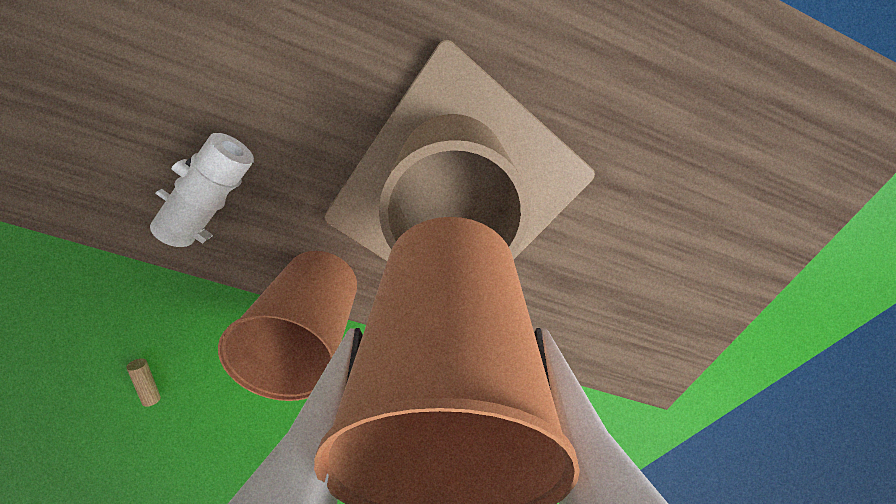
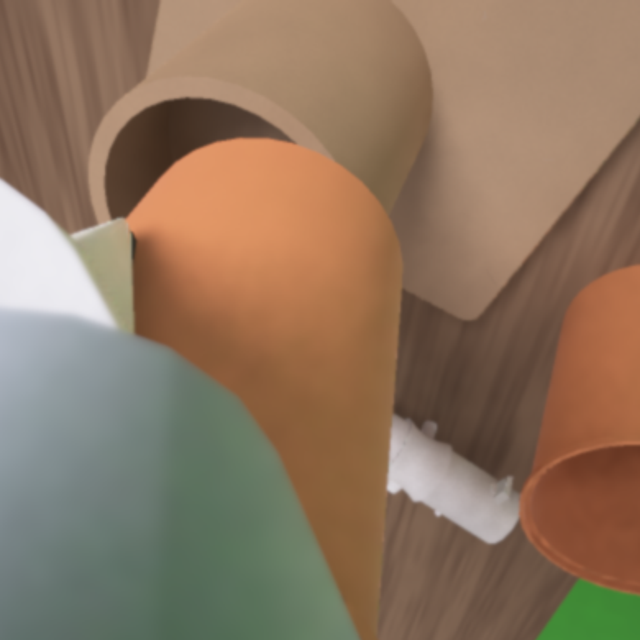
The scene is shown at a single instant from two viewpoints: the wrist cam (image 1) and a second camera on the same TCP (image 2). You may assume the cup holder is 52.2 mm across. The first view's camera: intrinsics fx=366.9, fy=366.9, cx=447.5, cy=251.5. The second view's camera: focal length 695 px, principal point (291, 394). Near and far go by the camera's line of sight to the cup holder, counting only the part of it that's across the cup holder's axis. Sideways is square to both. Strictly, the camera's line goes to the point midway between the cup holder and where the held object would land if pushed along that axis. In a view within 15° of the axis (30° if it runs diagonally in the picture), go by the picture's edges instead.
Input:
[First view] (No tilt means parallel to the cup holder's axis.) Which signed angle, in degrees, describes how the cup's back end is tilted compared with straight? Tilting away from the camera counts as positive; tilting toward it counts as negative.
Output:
+7.9°
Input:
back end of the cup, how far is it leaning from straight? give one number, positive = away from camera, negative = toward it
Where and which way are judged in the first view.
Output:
+7.9°
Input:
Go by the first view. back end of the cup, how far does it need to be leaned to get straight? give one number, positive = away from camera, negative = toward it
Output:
-7.9°
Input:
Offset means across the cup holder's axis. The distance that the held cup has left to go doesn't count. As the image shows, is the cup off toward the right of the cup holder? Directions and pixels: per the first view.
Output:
No
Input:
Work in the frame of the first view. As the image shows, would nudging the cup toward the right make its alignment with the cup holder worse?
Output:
No
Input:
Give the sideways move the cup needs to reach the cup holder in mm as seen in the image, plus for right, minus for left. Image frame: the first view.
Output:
+1.9 mm
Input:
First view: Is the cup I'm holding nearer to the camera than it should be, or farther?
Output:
It's farther than it should be.
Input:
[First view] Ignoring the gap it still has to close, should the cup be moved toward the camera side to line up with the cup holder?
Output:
Yes
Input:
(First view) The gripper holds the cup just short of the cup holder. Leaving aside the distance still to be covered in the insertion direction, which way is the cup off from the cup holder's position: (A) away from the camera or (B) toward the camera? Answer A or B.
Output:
A
